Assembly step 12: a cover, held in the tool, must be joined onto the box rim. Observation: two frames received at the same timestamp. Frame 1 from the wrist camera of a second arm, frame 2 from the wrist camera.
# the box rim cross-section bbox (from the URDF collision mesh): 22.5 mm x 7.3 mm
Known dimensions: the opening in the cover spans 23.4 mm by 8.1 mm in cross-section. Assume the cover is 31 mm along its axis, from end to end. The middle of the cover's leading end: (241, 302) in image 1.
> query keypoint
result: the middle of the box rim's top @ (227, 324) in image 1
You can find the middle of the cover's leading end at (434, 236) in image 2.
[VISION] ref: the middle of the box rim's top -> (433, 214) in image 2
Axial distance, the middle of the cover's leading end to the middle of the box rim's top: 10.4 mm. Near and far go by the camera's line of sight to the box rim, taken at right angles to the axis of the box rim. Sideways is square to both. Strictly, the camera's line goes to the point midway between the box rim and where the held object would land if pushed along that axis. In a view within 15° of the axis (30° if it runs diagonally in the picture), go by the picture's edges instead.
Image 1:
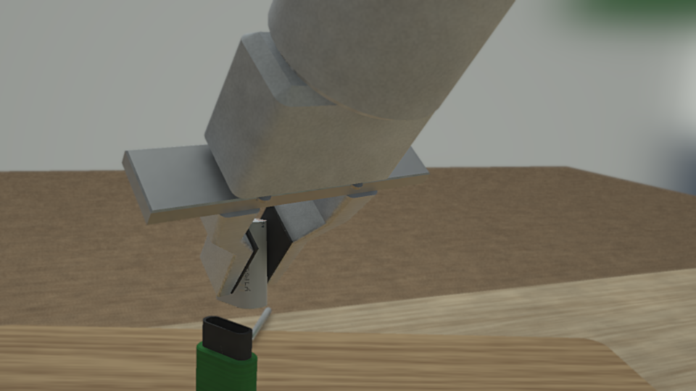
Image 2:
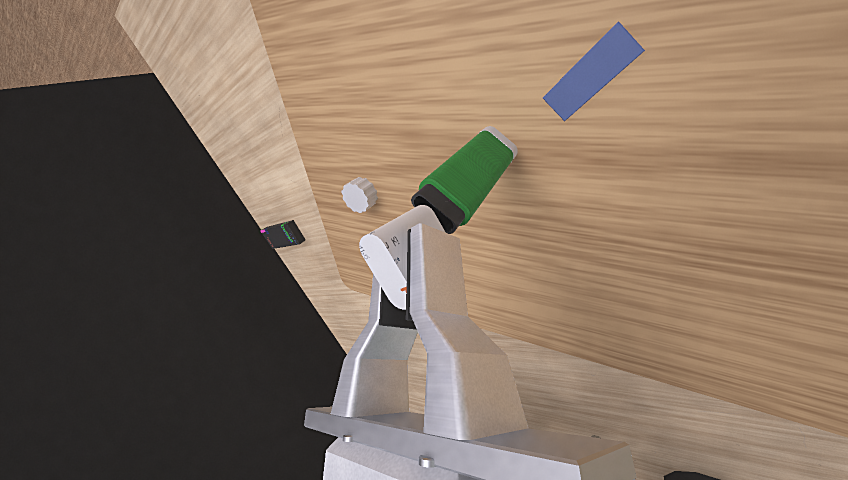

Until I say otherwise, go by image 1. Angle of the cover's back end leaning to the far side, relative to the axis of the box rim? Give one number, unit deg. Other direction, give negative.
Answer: 9

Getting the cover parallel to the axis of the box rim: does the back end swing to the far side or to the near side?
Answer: near side

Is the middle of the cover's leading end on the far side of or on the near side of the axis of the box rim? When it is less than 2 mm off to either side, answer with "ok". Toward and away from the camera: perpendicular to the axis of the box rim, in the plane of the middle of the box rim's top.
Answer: near side

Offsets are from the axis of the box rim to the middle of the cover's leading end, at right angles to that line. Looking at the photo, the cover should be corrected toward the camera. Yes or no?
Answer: No

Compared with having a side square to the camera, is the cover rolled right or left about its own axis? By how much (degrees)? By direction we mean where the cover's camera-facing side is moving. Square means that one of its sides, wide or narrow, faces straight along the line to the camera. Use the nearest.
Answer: right, 29°

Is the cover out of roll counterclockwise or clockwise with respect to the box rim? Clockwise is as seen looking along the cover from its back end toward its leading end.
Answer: clockwise

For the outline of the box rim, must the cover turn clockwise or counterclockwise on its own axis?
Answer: counterclockwise

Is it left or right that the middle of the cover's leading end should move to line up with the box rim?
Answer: left

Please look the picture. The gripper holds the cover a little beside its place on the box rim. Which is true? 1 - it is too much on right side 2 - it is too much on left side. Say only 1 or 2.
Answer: 1

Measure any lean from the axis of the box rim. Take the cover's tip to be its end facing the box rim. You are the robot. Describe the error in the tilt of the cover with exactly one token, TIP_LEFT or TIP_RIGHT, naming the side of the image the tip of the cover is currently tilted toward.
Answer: TIP_RIGHT

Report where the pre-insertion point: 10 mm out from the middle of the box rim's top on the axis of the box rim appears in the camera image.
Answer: (227, 299)

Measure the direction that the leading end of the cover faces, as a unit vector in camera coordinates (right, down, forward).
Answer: [0.00, 1.00, 0.05]

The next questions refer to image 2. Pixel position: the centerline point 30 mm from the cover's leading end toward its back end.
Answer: (387, 271)

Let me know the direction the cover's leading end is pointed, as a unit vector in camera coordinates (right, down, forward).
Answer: [0.50, -0.38, 0.78]

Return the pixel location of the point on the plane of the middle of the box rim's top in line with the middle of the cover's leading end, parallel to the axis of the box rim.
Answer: (445, 223)

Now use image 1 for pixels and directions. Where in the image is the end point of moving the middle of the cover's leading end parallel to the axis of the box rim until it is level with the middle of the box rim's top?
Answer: (240, 328)
